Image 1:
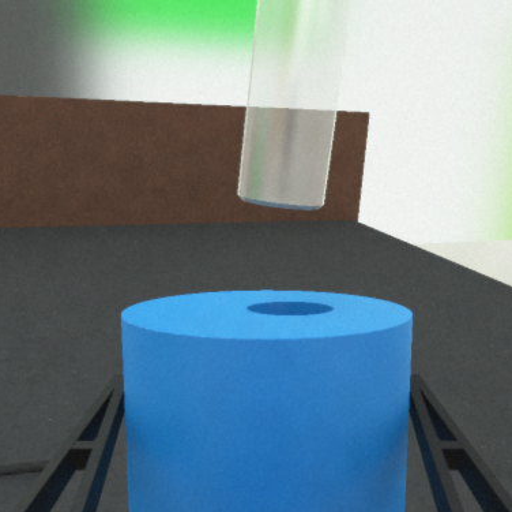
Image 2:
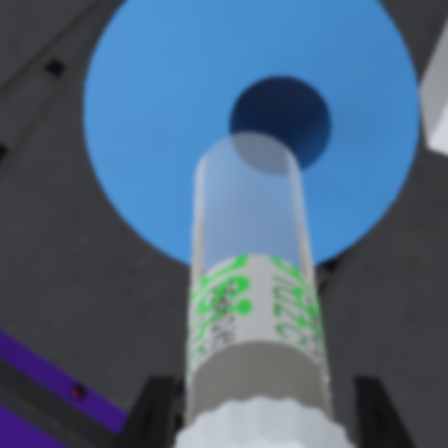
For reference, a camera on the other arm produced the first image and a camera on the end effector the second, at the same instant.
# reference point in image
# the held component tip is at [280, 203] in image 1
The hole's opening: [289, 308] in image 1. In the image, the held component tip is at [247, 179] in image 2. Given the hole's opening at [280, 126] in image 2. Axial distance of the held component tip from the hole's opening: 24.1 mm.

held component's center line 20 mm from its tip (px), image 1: [291, 107]
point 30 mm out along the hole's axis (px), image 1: [290, 176]
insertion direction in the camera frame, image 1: [0.00, 0.98, 0.19]
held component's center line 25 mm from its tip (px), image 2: [250, 244]
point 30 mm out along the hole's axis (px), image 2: [282, 167]
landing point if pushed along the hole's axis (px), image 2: [249, 145]
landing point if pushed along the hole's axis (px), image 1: [279, 313]
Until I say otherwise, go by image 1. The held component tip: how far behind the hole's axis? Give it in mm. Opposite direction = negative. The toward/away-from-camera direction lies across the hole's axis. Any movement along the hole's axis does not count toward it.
-7
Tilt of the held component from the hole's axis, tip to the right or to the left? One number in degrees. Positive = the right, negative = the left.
-7
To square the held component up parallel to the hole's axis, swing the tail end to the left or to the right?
left
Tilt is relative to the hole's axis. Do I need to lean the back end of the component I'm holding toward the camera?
No.
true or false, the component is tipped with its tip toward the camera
false
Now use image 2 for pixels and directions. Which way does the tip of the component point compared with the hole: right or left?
Left
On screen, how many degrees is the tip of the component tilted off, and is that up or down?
9°, up
